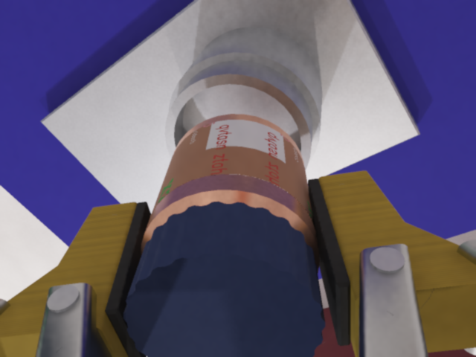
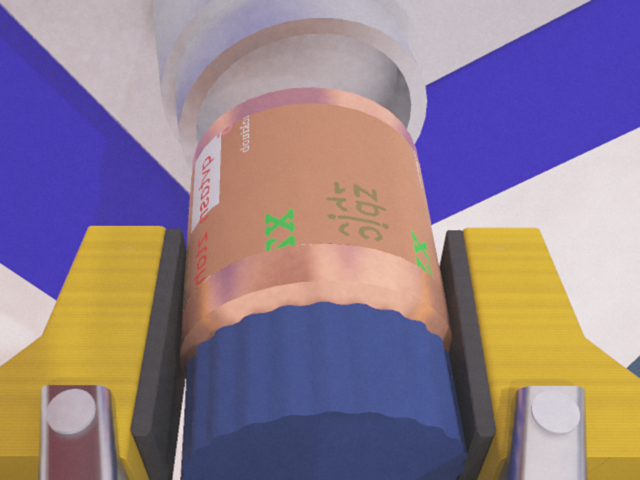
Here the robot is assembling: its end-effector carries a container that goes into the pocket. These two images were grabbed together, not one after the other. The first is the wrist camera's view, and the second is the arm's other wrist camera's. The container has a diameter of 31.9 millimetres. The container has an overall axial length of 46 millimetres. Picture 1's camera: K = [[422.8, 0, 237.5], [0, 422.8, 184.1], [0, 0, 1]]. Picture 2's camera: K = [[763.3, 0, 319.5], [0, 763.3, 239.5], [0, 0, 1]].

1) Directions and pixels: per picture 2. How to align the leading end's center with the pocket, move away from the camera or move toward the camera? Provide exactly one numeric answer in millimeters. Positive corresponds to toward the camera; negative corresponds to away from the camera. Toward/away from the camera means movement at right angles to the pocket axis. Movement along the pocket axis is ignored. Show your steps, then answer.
Picture 2: leading end at (305, 164), pocket at (305, 127)
Picture 1: leading end at (237, 171), pocket at (236, 145)
Let g be the gap along the axis, d the offset away from picture 2's camera, and s the offset to the right in picture 2
s ≈ -1.6 mm
In picture 2 it looks 5.1 mm out along the axis: 0.67 g + 0.74 d + 0.01 s = 5.1
In picture 1 it looks 5.8 mm out along the axis: 0.54 g - 0.67 d + 0.51 s = 5.8
Solving: g = 9.8 mm, d = -2.0 mm
=> -2.0
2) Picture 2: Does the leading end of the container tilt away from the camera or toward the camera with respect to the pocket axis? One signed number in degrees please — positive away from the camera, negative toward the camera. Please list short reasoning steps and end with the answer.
If it were straight, the container would be seen about 45° from end-on
It's seen about 46° from end-on
Its tail end leans 46 - 45 = 1° away from the camera, so its leading end points toward the camera
=> -1
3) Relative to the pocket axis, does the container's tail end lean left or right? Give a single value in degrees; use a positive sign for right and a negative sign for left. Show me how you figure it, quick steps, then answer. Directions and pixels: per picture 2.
Leading end at (305, 164)
30 mm back along its center line: (316, 345)
If it were straight, that would be at (352, 337)
The difference has a component of 36.9 px left
At about 8.41 px/mm, that's 36.9 / 8.41 = 4.4 mm
Its tail end leans asin(4.4 / 30) = 8° that way, so its leading end points right
=> -8
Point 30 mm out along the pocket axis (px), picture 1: (209, 220)
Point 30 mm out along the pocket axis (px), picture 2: (349, 278)
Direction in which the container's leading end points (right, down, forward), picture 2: [-0.06, -0.78, 0.62]
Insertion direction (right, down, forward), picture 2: [-0.20, -0.74, 0.64]
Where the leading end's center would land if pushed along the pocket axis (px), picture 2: (292, 120)
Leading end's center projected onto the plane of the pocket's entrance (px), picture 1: (244, 150)
